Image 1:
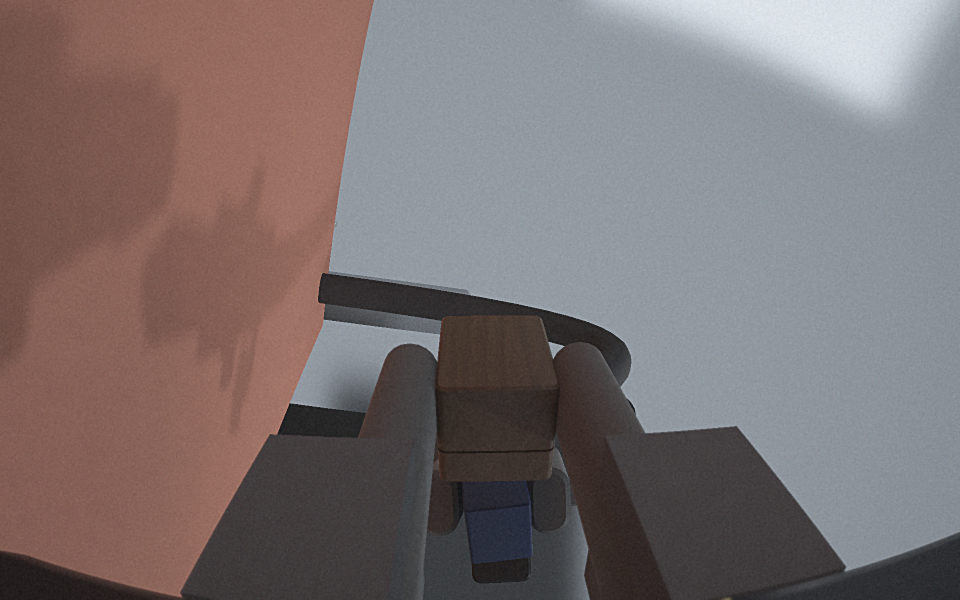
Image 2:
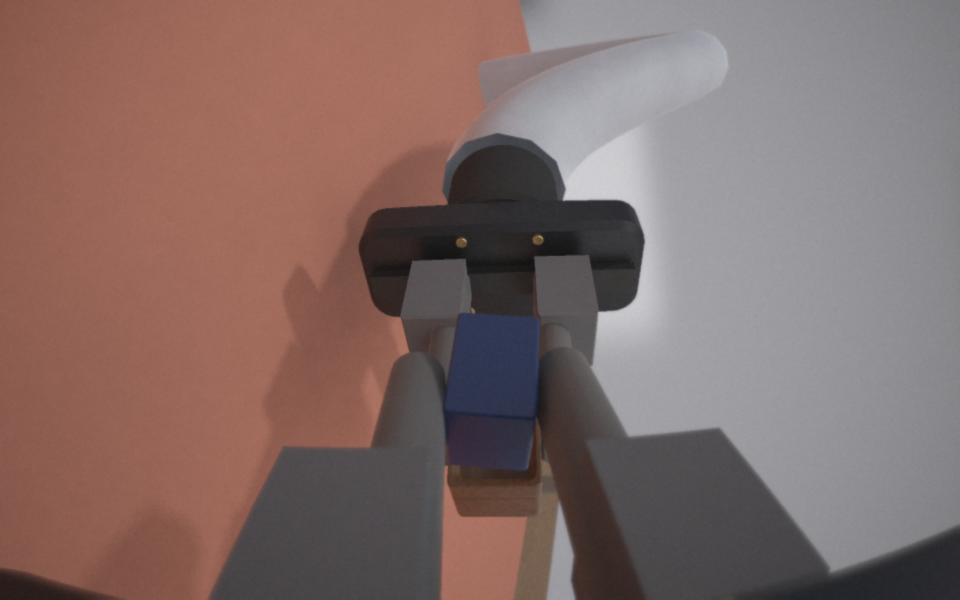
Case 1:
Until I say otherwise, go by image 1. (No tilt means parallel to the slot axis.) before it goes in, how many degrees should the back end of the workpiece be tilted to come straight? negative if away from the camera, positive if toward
-2.3°
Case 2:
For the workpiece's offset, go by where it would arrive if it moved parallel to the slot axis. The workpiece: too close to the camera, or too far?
Too far
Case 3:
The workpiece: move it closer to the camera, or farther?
Closer
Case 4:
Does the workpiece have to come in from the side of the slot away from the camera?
Yes
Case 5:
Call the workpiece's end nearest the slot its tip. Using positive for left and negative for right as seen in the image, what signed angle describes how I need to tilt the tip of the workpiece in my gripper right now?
-4.7°
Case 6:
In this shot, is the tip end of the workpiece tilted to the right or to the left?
It's tilted to the left.
